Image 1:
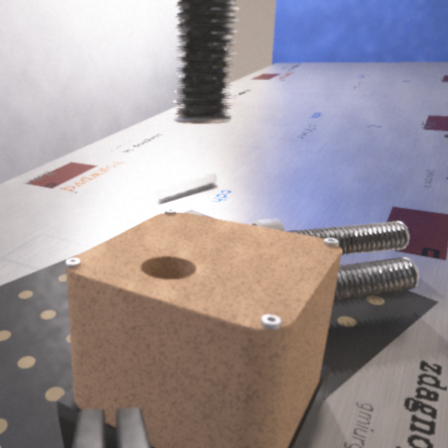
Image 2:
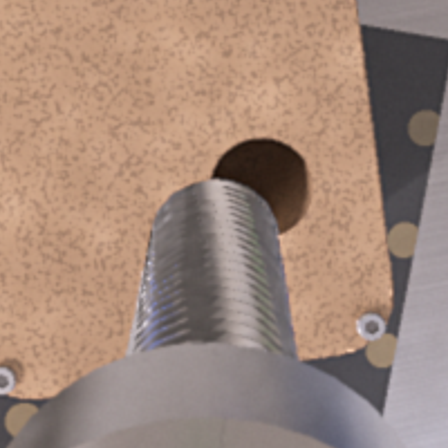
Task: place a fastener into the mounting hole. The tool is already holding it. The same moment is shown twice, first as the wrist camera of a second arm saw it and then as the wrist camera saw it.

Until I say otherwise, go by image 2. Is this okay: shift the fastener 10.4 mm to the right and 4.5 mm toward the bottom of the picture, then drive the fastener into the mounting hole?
No. Tilt the fastener's back end 2° toward the top of the picture, pivoting on its tip. Then make that move, and guide it straight in.
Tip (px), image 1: [202, 121]
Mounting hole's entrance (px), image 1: [168, 267]
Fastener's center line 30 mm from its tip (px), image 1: [205, 23]
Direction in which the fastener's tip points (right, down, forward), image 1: [0.02, 0.94, 0.33]
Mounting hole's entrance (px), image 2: [261, 188]
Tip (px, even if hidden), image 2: [214, 239]
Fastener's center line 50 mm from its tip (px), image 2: [211, 382]
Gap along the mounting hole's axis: 51.7 mm
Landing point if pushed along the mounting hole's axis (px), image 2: [207, 166]
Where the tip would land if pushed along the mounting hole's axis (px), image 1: [194, 262]
